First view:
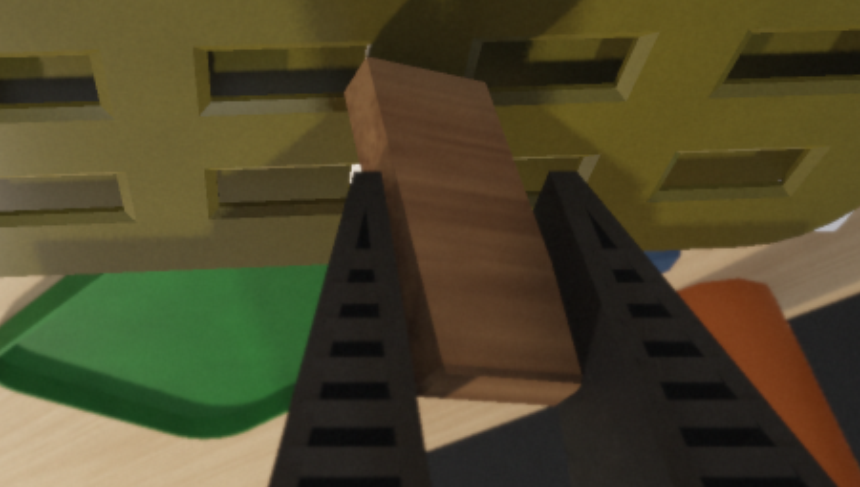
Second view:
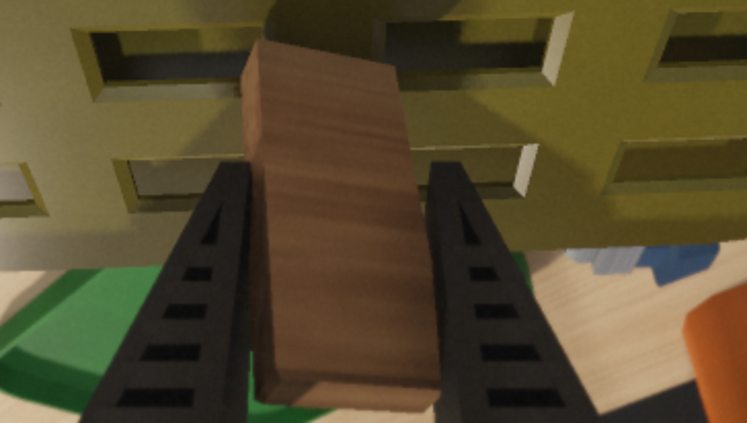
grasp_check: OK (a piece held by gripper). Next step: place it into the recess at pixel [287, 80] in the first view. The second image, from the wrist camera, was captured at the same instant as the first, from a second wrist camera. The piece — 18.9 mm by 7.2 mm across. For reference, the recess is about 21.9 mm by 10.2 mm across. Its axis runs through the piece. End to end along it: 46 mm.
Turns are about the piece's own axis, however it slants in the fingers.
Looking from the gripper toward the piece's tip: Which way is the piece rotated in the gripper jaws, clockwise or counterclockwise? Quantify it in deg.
21 deg clockwise
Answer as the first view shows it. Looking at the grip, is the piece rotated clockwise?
Yes
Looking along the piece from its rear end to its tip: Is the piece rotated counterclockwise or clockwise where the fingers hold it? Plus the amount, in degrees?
21 deg clockwise
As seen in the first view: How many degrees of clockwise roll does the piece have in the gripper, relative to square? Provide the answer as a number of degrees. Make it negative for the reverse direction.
21
